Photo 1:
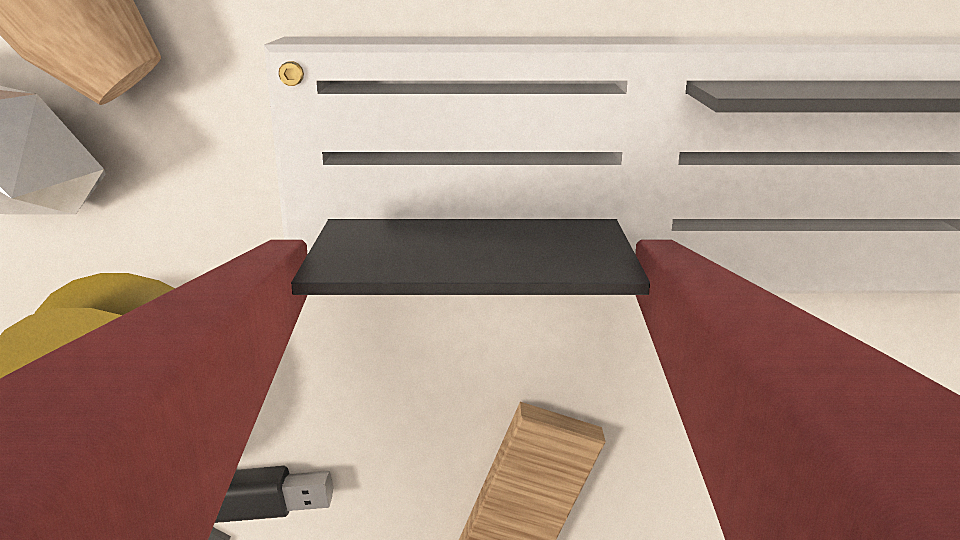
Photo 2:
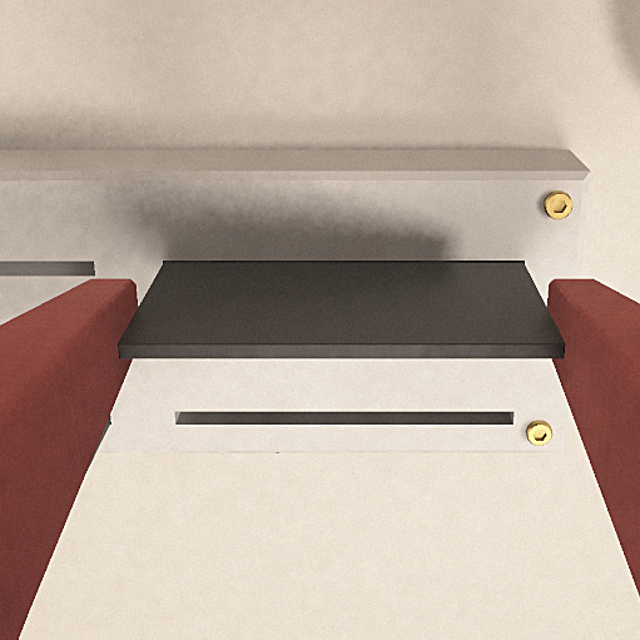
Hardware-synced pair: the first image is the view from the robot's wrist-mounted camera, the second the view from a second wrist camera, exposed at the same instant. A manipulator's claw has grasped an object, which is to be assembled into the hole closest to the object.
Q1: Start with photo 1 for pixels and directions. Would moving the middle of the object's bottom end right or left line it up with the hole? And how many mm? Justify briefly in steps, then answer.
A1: Leading end at (472, 224), hole at (472, 224)
Gap along the axis ≈ 0.2 mm
Pushed straight in, it lands at (472, 224)
Its miss has a component of 0.0 px left
Scale that way ≈ 4.53 px/mm
Offset = 0.0 / 4.53 = 0.0 mm
=> 0.0 mm
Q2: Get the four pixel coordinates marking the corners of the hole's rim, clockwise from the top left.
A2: (327, 218), (617, 218), (616, 230), (328, 230)
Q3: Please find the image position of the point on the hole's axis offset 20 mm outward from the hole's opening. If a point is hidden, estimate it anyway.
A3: (471, 257)
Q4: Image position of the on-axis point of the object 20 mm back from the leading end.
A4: (471, 257)
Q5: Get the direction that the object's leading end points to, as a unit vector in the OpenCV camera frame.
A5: [0.00, -0.38, 0.93]
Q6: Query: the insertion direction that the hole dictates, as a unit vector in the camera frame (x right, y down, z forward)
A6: [0.00, -0.38, 0.93]
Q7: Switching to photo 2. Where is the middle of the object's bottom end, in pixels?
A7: (343, 269)
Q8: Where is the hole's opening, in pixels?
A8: (343, 268)
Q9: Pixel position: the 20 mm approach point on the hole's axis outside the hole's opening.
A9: (342, 309)
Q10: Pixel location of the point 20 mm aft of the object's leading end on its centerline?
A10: (342, 311)
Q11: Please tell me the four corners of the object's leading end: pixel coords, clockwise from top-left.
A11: (165, 262), (522, 262), (521, 275), (166, 275)
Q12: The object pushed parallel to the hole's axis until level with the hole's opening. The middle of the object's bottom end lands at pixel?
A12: (343, 268)
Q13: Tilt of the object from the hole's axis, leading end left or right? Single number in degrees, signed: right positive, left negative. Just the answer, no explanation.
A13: 0
